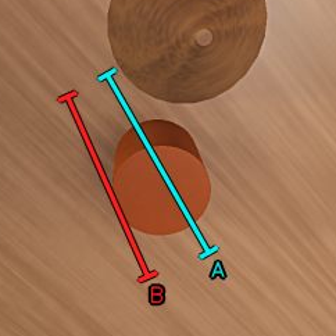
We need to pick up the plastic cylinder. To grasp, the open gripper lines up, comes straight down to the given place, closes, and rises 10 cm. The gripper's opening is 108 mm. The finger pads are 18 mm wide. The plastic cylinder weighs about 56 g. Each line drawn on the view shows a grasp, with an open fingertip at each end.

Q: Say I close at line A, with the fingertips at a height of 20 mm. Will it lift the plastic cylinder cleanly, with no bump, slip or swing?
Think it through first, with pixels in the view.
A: Open fingertips: (107, 74) and (208, 252)
Way in: clear.
The fingers overlap it by 20 mm from their tips.
Width at the pads: 44 mm
Once gripped, the pads press on it head-on.
Weight: about 56 g
Center of mass: (158, 174), 2 mm horizontally from the middle of where it's gripped
The pads can hold that.
Answer: Yes
